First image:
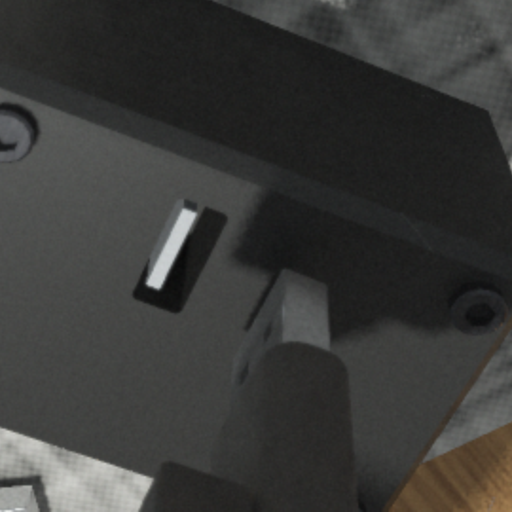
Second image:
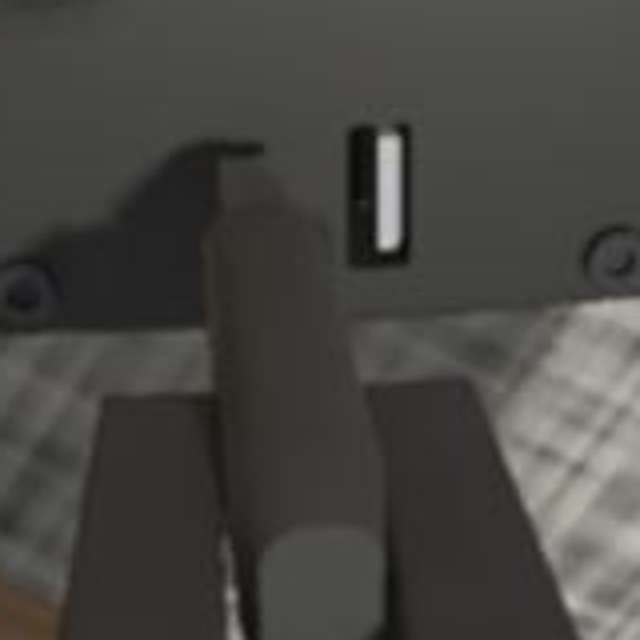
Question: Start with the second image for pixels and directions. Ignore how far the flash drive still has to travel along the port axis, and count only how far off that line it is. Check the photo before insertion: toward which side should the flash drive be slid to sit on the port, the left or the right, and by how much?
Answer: The right, 10.3 mm
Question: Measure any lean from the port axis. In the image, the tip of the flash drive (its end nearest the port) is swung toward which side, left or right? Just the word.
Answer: left
